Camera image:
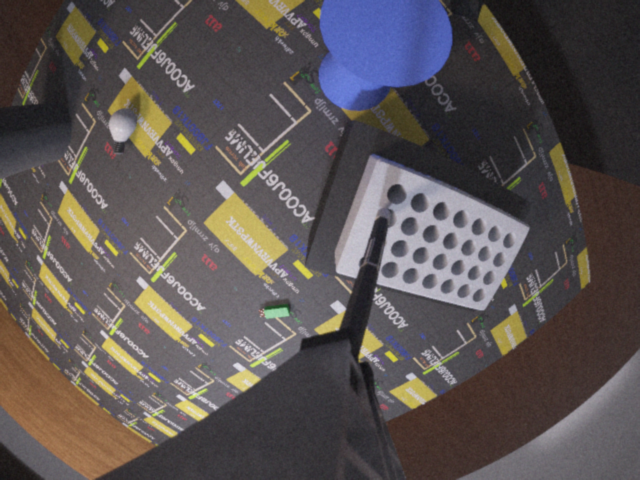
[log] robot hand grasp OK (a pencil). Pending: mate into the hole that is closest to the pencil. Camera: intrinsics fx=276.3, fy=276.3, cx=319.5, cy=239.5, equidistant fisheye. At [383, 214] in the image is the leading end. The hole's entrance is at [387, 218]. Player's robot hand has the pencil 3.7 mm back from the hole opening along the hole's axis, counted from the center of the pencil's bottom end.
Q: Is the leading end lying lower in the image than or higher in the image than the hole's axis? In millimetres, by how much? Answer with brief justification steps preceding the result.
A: Leading end at [383, 214], hole at [387, 218]
Gap along the axis ≈ 3.7 mm
Pushed straight in, it lands at [382, 212]
Its miss has a component of 6.3 px up in the image
Scale that way ≈ 1.57 px/mm
Offset = 6.3 / 1.57 = 4.0 mm
Final answer: higher, 4.0 mm

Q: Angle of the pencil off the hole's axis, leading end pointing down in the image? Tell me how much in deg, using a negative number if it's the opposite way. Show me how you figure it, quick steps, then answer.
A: Leading end at [383, 214]
50 mm back along its center line: [372, 259]
If it were straight, that would be at [407, 249]
The difference has a component of 12.0 px down in the image
At about 2.11 px/mm, that's 12.0 / 2.11 = 5.7 mm
Its rear end leans asin(5.7 / 50) = 7° that way, so its leading end points up in the image
Final answer: -7

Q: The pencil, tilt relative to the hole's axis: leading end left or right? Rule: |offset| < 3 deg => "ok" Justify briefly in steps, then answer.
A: Leading end at [383, 214]
50 mm back along its center line: [372, 259]
If it were straight, that would be at [407, 249]
The difference has a component of 32.1 px left
At about 2.24 px/mm, that's 32.1 / 2.24 = 14.3 mm
Its rear end leans asin(14.3 / 50) = 17° that way, so its leading end points right
Final answer: right

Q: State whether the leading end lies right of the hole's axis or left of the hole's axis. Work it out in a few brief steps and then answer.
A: Leading end at [383, 214], hole at [387, 218]
Gap along the axis ≈ 3.7 mm
Pushed straight in, it lands at [382, 212]
Its miss has a component of 5.2 px left
Scale that way ≈ 1.6 px/mm
Offset = 5.2 / 1.6 = 3.2 mm
Final answer: left

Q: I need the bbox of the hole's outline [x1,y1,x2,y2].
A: [377, 208, 397, 228]

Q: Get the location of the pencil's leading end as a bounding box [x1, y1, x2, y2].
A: [378, 208, 389, 219]

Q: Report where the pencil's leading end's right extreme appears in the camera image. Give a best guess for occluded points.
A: [389, 214]

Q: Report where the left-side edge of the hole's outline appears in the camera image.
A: [377, 218]

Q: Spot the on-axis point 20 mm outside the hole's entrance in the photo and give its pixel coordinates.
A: [395, 230]
